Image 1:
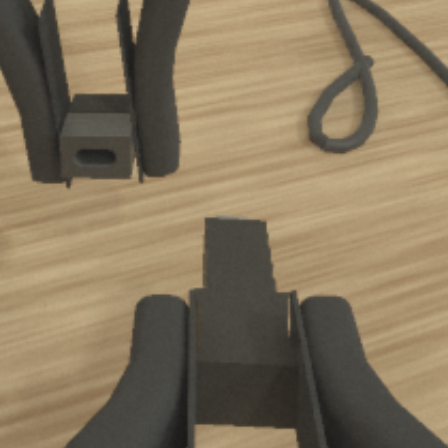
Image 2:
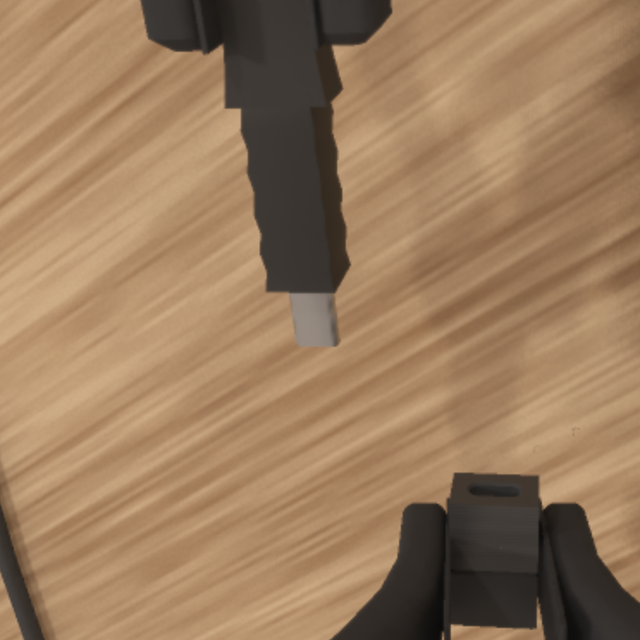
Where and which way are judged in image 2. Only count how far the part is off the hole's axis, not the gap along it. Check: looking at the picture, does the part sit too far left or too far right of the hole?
Too far left

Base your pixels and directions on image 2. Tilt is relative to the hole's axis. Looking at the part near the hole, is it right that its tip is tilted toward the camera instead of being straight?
No

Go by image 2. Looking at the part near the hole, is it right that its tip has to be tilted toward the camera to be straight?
Yes

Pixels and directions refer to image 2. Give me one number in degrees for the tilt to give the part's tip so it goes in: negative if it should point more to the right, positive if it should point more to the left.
+3°

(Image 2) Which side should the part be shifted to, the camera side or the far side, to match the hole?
The camera side, 5.4 mm.
